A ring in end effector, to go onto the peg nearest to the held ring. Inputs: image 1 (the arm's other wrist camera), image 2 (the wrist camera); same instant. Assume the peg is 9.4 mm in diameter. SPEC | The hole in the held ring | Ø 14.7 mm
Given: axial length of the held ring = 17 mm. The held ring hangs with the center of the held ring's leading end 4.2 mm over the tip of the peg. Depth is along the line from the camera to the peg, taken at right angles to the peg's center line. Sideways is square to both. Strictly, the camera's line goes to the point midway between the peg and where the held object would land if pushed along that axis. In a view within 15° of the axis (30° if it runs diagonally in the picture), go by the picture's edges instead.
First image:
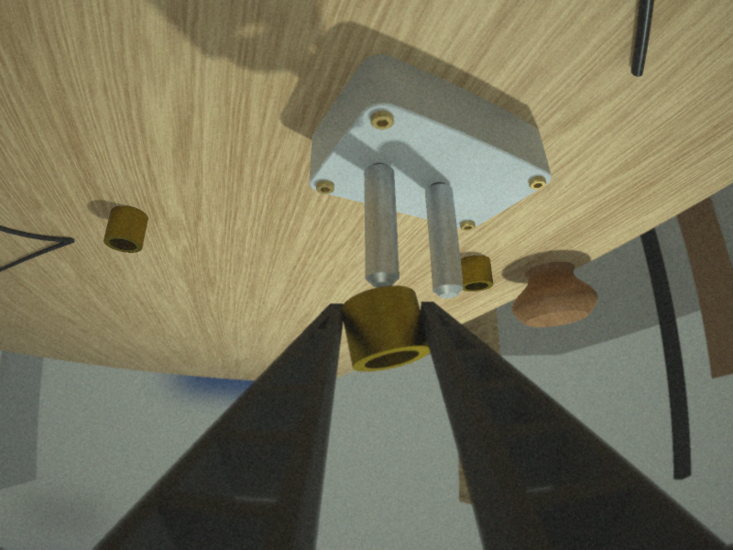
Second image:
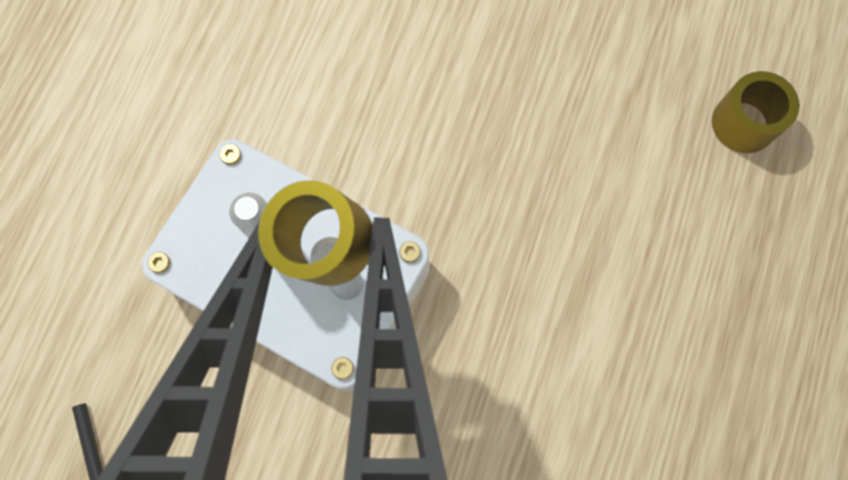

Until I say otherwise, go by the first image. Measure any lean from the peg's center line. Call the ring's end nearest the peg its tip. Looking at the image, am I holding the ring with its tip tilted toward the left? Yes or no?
Yes
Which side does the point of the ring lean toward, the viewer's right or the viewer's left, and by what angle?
The viewer's left, 11°
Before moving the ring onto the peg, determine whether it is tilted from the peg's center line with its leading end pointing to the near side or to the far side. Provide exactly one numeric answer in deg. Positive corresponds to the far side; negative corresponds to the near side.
5
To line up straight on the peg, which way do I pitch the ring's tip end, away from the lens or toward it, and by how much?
Toward the lens, 5°
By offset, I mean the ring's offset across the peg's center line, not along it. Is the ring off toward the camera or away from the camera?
away from the camera
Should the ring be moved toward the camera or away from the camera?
toward the camera
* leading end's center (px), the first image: (378, 302)
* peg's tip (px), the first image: (382, 285)
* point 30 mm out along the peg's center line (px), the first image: (385, 396)
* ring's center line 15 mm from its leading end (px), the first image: (390, 354)
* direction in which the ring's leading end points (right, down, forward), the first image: [-0.20, -0.88, 0.43]
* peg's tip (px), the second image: (328, 253)
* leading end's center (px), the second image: (331, 240)
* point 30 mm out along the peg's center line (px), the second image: (307, 218)
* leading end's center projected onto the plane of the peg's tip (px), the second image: (334, 245)
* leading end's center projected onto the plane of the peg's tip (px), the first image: (378, 287)
